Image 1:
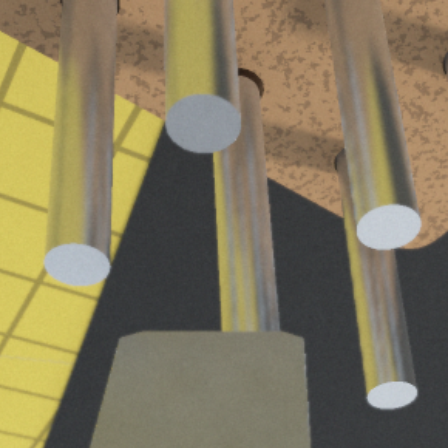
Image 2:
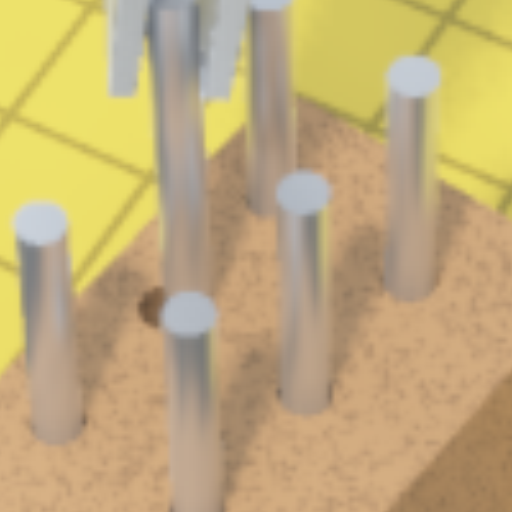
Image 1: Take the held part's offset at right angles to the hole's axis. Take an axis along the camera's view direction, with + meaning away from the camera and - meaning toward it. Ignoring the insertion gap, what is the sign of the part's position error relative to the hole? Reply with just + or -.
-
